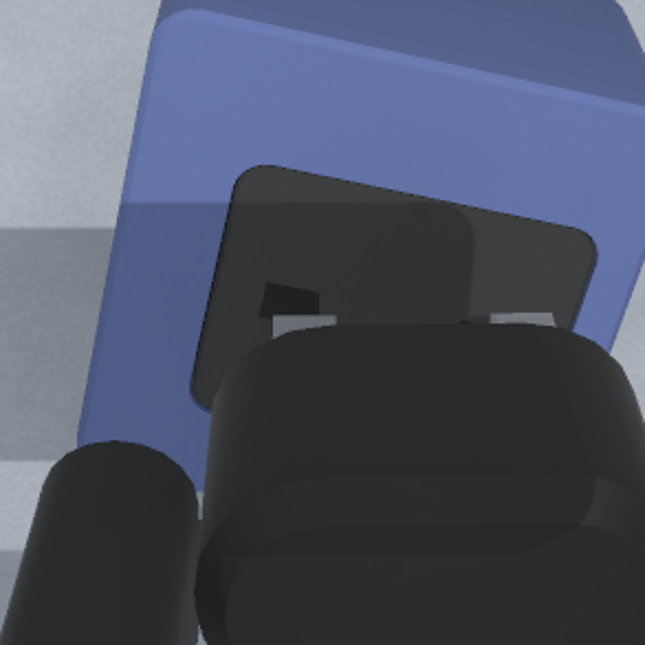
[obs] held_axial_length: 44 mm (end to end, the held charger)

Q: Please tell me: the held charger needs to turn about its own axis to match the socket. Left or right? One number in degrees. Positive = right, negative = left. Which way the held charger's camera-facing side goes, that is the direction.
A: 13
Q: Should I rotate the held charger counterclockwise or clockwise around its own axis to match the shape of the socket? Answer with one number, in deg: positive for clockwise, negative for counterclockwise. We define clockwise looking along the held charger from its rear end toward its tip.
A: 13
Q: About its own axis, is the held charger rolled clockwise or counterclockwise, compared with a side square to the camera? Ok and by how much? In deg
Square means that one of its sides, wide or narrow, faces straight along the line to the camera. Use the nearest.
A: clockwise, 7 deg
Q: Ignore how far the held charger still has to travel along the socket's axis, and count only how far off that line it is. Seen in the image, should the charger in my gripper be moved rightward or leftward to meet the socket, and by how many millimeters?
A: Leftward, 2.4 mm
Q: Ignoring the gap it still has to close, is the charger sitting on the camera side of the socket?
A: Yes
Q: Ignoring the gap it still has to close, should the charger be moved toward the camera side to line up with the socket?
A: No
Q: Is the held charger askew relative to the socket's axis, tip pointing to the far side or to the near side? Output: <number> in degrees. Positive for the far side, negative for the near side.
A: 0
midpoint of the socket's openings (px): (389, 324)
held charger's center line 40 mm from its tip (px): (441, 586)
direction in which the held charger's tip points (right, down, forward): [-0.02, -0.48, 0.88]
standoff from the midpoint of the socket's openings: 13.0 mm
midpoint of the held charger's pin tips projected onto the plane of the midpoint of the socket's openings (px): (406, 267)
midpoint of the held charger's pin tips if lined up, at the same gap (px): (393, 388)
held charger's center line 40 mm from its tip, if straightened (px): (434, 586)
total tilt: 1 deg
